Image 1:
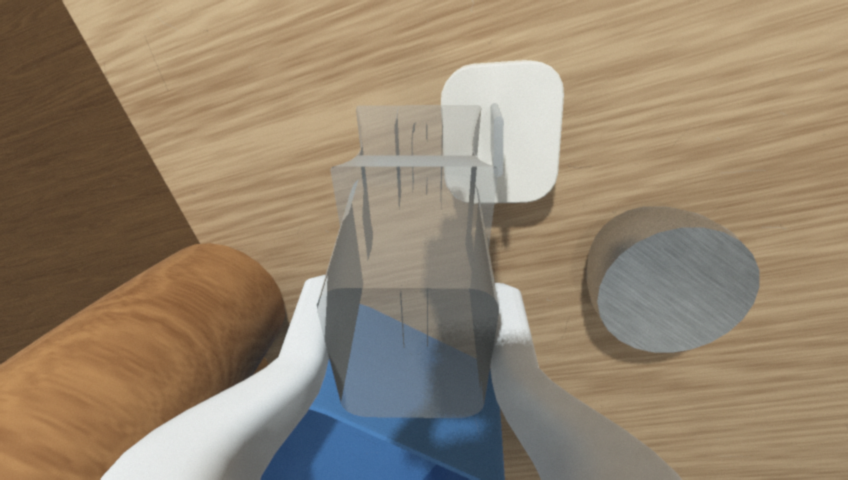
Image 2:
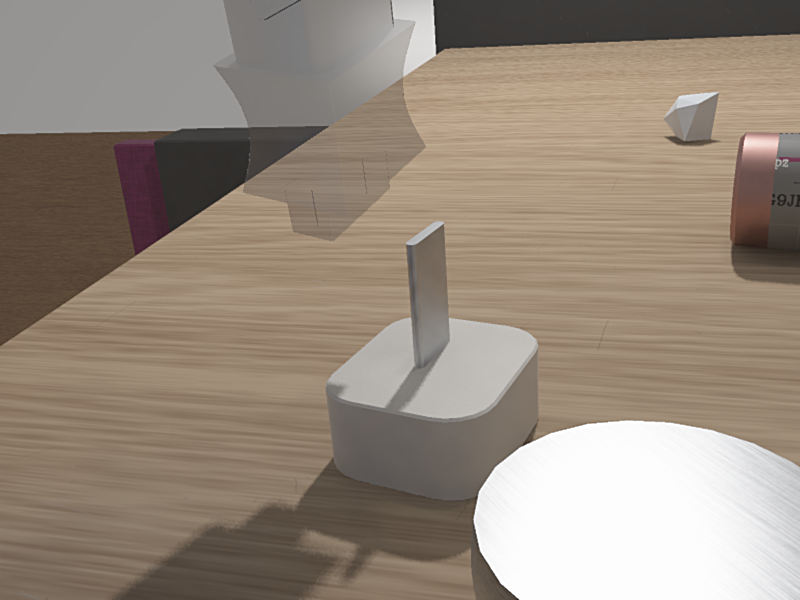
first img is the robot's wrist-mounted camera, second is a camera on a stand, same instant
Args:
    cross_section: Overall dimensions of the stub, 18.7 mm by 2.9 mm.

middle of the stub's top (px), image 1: [498, 147]
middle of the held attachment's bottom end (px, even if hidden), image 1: [420, 152]
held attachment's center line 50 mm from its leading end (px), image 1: [415, 258]
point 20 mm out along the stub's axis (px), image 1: [502, 164]
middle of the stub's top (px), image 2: [425, 232]
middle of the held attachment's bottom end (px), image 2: [343, 209]
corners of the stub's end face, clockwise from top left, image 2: [404, 244], [435, 221], [445, 222], [415, 245]
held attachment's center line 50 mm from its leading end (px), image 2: [313, 21]
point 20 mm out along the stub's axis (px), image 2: [420, 154]
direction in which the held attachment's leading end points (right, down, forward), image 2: [0.09, 0.80, 0.60]
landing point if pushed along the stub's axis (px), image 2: [344, 224]
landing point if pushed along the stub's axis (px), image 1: [422, 149]
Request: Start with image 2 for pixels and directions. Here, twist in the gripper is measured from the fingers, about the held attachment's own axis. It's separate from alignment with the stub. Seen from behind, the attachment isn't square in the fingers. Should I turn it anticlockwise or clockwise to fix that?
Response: clockwise
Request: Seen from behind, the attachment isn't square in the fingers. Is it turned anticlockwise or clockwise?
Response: anticlockwise
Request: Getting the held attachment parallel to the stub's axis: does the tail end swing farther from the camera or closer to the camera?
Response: farther
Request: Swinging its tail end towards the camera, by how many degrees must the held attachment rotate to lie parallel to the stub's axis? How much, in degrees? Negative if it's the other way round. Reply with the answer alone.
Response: -14
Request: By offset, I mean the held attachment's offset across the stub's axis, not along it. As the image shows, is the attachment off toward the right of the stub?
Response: No
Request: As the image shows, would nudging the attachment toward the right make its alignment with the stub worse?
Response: No
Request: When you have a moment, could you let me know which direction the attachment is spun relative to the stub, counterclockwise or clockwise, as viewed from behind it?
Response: Clockwise
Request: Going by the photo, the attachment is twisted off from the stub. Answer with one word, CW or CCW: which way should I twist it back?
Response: CCW
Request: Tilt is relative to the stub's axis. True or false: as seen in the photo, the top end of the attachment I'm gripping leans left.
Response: True
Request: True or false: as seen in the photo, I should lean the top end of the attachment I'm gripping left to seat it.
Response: False
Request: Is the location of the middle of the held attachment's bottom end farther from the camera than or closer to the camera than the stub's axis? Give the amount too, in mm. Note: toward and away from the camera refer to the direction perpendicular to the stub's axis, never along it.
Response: farther, 12.1 mm
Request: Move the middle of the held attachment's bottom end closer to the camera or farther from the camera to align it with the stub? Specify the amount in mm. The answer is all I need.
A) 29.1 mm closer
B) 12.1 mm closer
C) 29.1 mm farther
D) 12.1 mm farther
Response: B
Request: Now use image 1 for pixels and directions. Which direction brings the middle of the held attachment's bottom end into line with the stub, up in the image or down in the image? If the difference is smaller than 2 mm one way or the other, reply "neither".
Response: neither
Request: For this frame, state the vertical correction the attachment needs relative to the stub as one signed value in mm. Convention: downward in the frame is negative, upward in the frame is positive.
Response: +1.2 mm
